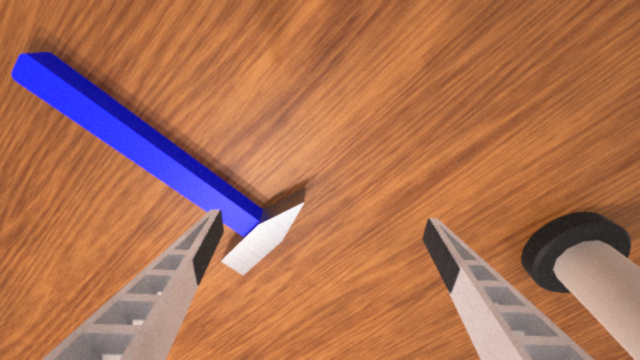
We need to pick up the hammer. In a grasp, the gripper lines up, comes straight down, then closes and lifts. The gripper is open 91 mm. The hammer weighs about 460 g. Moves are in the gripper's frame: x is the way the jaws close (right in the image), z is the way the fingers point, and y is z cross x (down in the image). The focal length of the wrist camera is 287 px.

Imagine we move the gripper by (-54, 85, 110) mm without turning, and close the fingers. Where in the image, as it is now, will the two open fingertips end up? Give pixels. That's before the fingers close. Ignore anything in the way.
(207, 224) and (307, 228)

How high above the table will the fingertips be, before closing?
13 mm

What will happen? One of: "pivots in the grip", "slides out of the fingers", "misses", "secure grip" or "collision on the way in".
secure grip

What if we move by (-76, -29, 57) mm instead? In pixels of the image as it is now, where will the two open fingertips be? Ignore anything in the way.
(112, 114) and (273, 122)

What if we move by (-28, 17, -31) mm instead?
(127, 302) and (368, 310)
